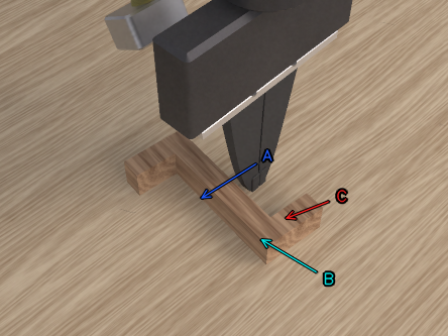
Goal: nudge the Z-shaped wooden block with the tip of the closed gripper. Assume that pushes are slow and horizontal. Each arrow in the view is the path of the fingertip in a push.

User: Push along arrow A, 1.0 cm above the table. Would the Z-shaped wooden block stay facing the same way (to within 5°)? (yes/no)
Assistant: no
